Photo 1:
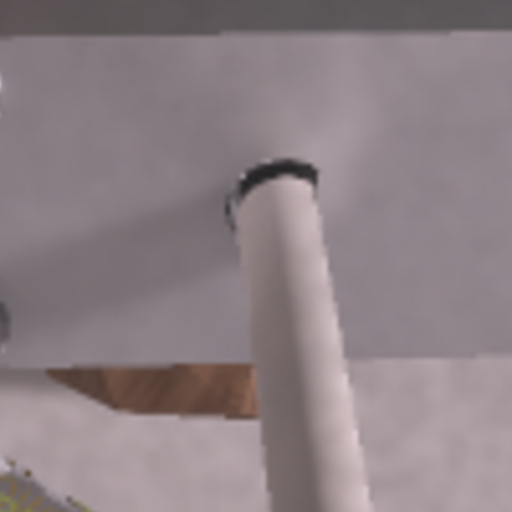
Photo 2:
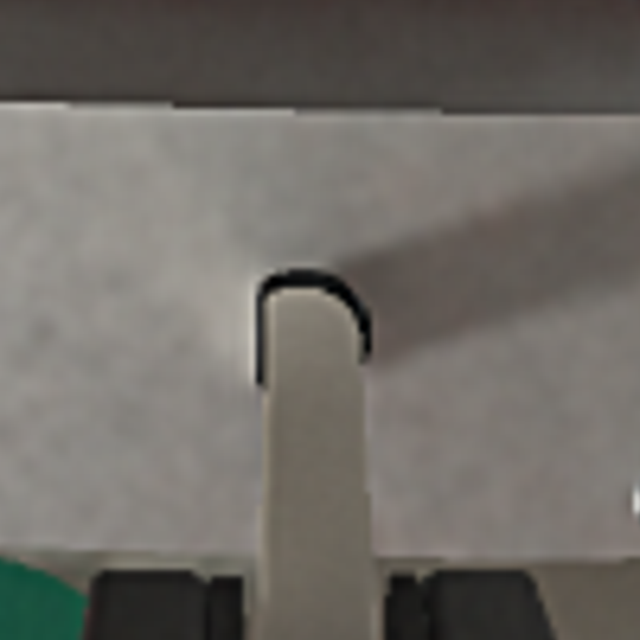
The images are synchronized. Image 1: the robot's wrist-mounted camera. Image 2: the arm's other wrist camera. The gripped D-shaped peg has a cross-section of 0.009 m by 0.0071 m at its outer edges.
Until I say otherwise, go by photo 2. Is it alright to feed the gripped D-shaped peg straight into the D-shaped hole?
Yes. It's lined up and straight, so slide it straight in.
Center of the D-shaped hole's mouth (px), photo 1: [281, 207]
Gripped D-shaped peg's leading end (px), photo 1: [284, 218]
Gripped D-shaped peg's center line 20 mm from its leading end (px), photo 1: [303, 344]
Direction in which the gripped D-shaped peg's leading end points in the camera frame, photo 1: [-0.09, -0.39, 0.91]
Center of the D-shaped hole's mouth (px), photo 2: [301, 334]
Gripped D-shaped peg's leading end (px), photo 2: [300, 343]
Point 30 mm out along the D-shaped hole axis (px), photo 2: [303, 501]
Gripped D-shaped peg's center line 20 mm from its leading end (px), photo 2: [300, 450]
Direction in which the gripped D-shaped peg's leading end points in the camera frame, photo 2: [0.01, -0.14, 0.99]
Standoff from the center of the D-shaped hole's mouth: 1.9 mm
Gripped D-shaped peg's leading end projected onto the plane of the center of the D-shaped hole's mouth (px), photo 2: [300, 334]
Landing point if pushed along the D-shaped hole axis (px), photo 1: [283, 208]
